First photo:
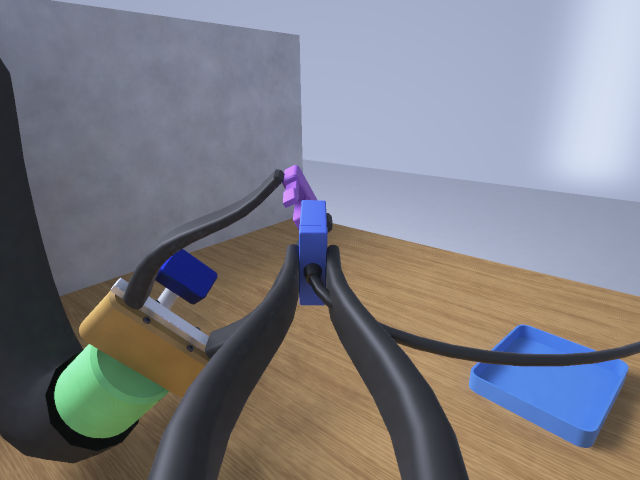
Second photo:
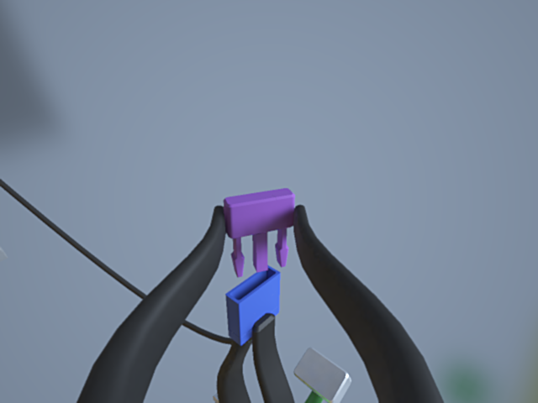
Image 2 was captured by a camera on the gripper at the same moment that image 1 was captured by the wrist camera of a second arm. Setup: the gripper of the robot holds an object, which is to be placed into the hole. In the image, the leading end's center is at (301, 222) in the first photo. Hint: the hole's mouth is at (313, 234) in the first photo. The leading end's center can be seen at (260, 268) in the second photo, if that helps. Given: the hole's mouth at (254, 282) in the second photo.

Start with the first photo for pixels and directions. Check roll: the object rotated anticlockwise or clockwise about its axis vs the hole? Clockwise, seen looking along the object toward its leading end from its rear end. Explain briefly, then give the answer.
Across its leading end, its midline runs from (295, 225) to (307, 219)
Matched to the hole, that would run from (294, 222) to (308, 222)
So it's rolled about 28° clockwise
So: Clockwise

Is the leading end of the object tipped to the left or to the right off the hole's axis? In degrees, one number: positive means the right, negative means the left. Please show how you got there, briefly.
Leading end at (301, 222)
30 mm back along its center line: (303, 200)
If it were straight, that would be at (303, 200)
The difference has a component of 0.0 px to the right
At about 1.74 px/mm, that's 0.0 / 1.74 = 0.0 mm
Its rear end leans asin(0.0 / 30) = 0° that way
So: 0

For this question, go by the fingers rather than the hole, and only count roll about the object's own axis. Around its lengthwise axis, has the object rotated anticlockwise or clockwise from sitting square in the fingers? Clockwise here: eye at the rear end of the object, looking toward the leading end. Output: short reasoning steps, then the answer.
Across its leading end, its midline runs from (295, 225) to (307, 219)
Square in the fingers, that would run from (297, 227) to (306, 218)
So it's rolled about 19° anticlockwise
So: Anticlockwise

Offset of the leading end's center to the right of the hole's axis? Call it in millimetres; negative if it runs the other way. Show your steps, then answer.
Leading end at (301, 222), hole at (313, 234)
Gap along the axis ≈ 14.7 mm
Pushed straight in, it lands at (300, 235)
Its miss has a component of 12.5 px to the left
Scale that way ≈ 2.1 px/mm
Offset = 12.5 / 2.1 = 6.0 mm
So: -6.0

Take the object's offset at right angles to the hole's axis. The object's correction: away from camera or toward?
Toward the camera.

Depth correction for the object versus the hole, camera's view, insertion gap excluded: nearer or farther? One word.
nearer
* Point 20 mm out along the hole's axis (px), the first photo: (313, 216)
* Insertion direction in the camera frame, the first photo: [0.01, 0.47, -0.88]
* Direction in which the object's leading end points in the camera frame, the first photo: [0.01, 0.47, -0.88]
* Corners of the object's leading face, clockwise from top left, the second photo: (233, 269), (281, 258), (286, 266), (237, 277)
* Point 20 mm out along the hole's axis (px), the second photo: (253, 254)
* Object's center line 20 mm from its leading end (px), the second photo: (259, 237)
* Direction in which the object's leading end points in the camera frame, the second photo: [-0.01, 0.88, 0.47]
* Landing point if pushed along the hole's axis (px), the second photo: (260, 288)

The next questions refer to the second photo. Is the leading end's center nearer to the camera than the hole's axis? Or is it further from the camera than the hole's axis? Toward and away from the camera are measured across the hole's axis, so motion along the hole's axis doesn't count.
Nearer

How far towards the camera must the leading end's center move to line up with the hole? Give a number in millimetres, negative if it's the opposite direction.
-5.0
